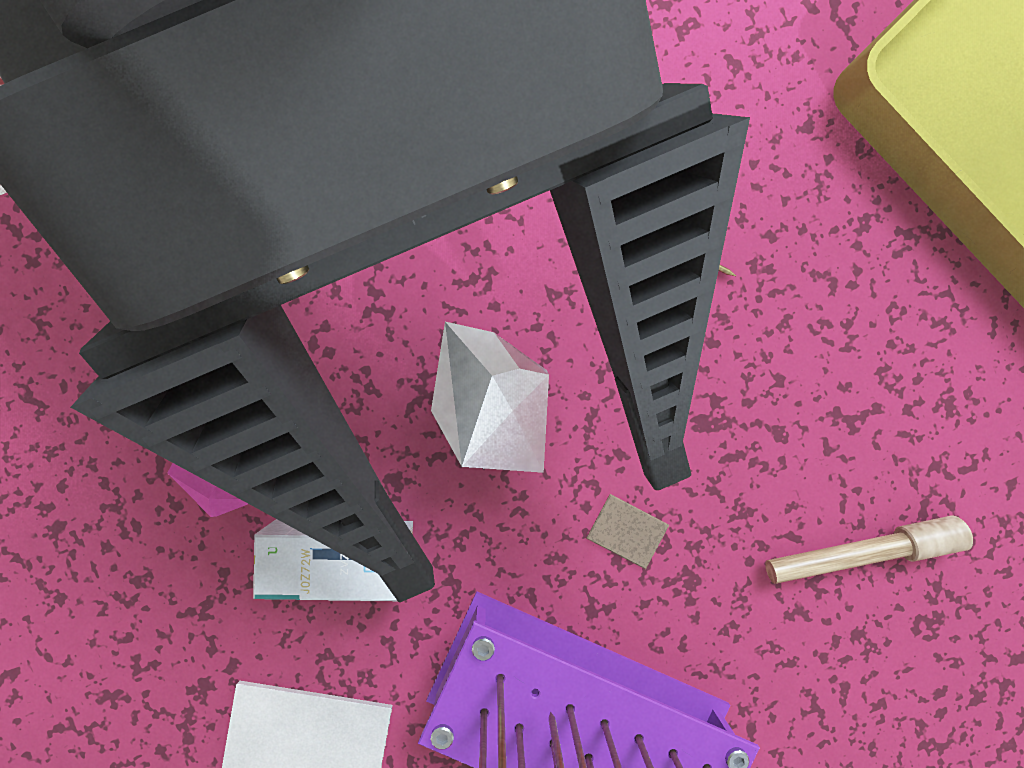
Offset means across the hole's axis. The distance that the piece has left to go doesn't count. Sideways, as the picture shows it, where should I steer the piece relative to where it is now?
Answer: Further left
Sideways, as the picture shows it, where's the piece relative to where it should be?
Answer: Too far right
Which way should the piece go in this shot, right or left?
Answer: It should go left.
